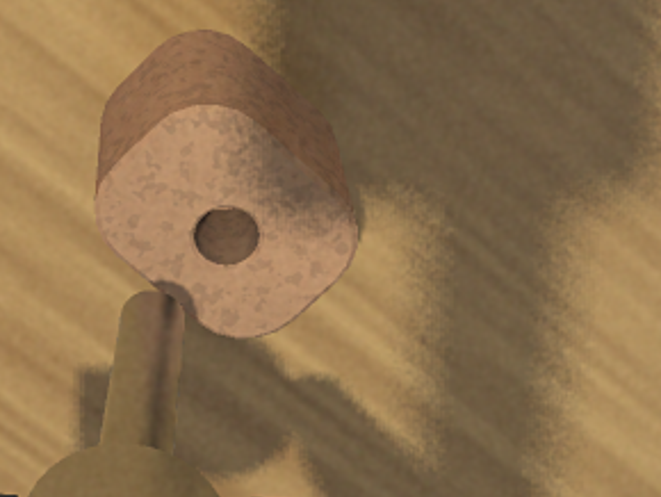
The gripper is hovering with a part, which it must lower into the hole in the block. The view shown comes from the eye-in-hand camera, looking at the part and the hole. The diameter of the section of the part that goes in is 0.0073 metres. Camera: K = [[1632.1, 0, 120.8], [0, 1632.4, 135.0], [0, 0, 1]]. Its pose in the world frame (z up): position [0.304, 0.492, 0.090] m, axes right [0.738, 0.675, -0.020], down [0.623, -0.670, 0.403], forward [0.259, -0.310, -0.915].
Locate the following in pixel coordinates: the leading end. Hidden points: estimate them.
(153, 314)
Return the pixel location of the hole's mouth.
(226, 238)
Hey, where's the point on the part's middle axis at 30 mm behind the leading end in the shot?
(134, 463)
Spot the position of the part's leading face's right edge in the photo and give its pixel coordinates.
(175, 314)
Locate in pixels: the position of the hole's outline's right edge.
(259, 236)
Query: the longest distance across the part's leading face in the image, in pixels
46 px
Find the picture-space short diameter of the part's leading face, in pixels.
40 px
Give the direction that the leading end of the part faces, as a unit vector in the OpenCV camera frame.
[0.08, -0.38, 0.92]
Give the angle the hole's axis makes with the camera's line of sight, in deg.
27°
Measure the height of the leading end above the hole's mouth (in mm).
8.2 mm
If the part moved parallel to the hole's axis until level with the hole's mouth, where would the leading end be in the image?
(153, 279)
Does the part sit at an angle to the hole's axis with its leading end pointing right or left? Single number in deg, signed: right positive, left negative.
3
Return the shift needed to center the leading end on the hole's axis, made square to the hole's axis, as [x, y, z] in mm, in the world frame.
[2.5, 9.9, 0.0]
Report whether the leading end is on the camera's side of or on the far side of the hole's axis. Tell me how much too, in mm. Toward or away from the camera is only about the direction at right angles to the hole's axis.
Far side, 5.1 mm
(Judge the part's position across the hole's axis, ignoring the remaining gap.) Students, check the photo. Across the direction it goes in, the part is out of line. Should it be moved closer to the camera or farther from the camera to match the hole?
Closer
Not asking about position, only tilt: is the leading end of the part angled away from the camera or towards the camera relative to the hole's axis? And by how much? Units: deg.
Away, 2°
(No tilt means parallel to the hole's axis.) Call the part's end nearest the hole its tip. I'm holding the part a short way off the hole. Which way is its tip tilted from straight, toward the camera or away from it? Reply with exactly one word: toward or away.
away
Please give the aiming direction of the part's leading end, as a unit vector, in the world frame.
[0.06, 0.02, -1.00]
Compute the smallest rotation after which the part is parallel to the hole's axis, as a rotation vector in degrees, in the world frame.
[-1, 3, 0]
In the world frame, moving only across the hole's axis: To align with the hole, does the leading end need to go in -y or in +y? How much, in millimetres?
+y, 9.9 mm
